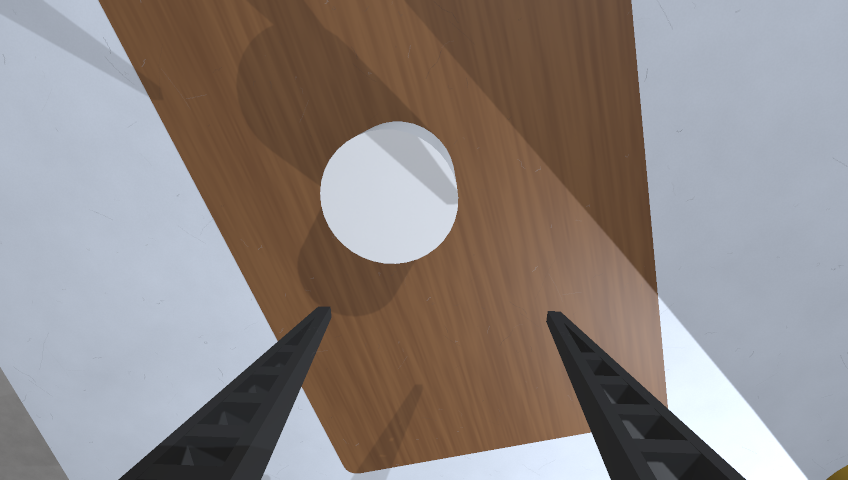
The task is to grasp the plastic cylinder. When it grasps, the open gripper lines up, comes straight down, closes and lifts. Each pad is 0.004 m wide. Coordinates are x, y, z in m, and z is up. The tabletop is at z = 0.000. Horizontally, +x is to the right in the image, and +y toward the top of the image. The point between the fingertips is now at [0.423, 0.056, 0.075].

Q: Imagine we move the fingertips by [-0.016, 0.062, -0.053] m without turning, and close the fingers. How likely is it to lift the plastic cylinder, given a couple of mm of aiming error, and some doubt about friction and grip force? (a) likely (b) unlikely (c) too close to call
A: b
